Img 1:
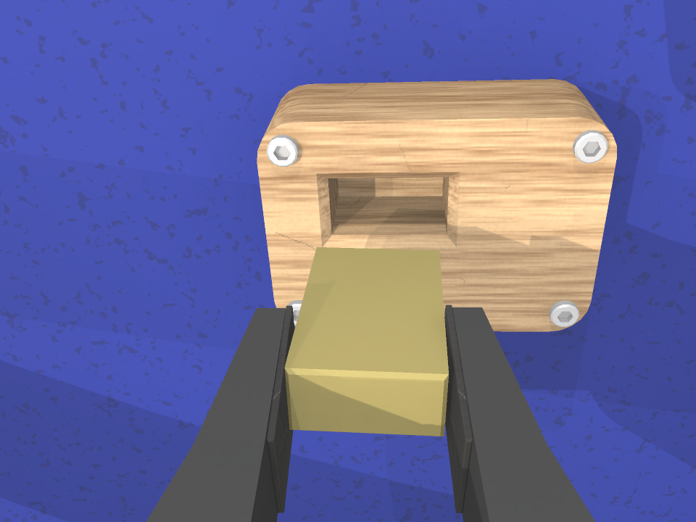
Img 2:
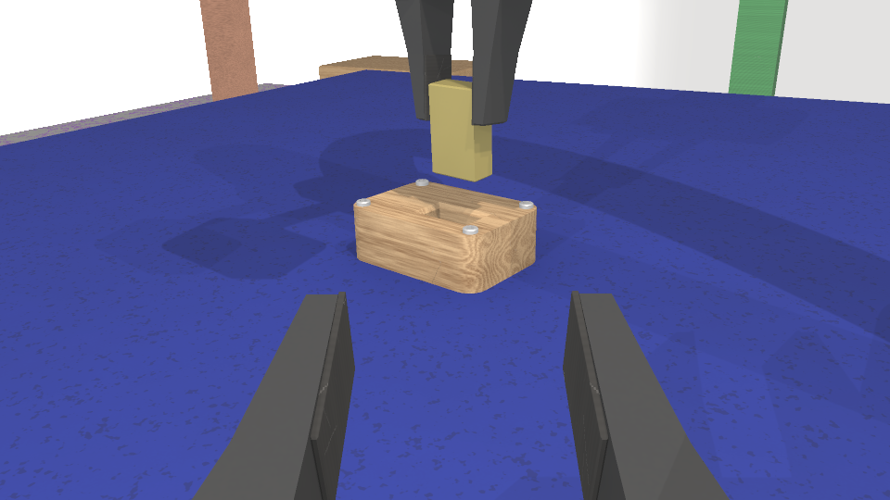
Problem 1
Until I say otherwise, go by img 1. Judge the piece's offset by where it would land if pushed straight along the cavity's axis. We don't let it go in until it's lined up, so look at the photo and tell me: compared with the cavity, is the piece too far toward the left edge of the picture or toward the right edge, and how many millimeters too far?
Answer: Toward the left edge, 2 mm

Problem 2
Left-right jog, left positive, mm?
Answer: -2 mm

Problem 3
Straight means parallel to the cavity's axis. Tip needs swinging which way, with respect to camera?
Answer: Toward the camera.

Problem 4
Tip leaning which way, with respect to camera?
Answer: Away from the camera.

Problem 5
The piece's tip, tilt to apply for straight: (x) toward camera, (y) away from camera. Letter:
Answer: x

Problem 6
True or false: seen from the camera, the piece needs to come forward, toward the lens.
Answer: True

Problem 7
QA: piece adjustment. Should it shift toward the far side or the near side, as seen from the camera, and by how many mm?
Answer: Near side, 5 mm

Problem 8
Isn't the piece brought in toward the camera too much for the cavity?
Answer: No
